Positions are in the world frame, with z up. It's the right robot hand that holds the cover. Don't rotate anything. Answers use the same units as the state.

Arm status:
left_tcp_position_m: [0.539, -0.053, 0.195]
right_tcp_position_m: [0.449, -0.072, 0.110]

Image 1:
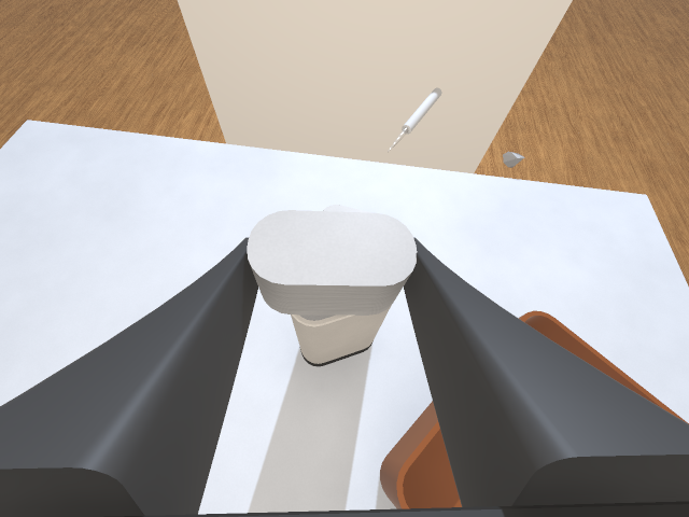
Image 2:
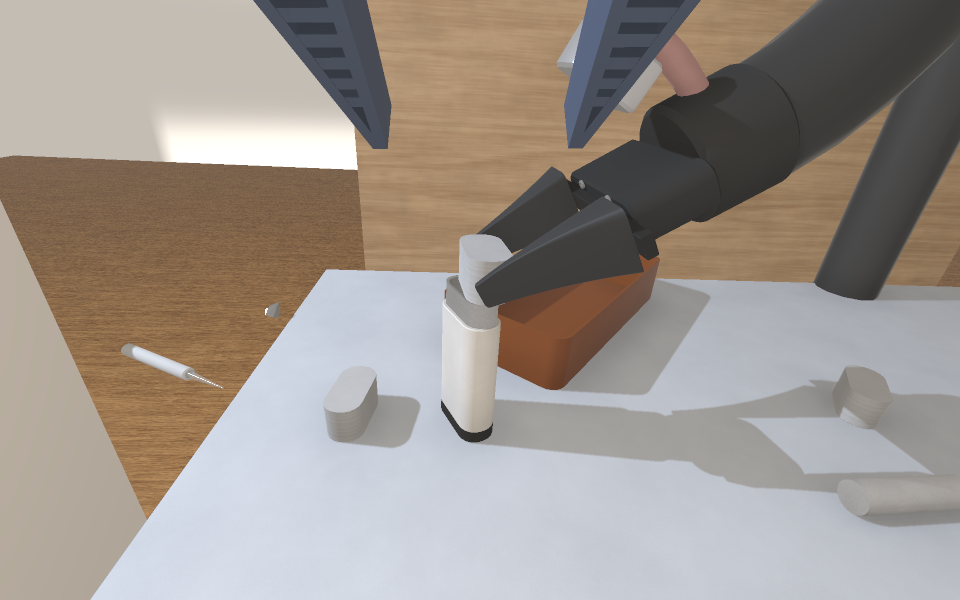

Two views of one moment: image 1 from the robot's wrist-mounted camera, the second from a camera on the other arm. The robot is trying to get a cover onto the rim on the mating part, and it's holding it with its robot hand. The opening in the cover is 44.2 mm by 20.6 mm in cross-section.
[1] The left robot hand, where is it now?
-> [0.539, -0.053, 0.195]
